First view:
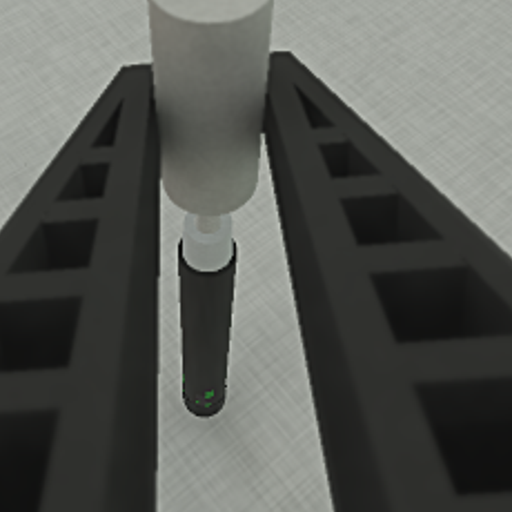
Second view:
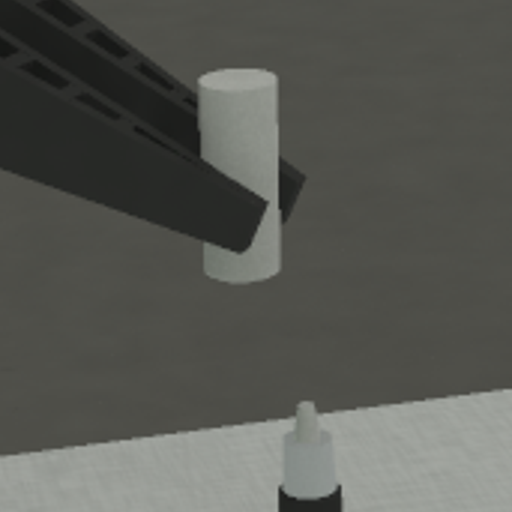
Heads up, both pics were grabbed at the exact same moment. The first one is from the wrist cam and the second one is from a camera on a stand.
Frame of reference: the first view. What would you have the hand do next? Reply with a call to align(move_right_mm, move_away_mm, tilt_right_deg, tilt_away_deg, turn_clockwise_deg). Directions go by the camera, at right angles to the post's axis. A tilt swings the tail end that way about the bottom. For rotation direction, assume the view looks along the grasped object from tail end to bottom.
align(-0.1, 11.5, 1, -1, 0)
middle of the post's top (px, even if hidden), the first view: (208, 203)
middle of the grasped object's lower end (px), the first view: (209, 177)
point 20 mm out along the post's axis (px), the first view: (209, 133)
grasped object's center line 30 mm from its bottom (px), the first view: (210, 18)
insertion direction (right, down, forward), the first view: [0.02, 0.59, 0.81]
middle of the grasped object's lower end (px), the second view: (242, 269)
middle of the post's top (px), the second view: (306, 404)
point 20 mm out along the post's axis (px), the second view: (301, 302)
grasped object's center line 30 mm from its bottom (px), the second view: (238, 110)
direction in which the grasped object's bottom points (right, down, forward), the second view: [0.07, 0.92, 0.38]
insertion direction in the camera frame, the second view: [0.10, 0.92, 0.37]
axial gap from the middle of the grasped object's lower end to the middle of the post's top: 24.8 mm
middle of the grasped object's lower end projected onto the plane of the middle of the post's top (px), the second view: (248, 396)
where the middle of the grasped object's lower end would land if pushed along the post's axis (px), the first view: (207, 261)
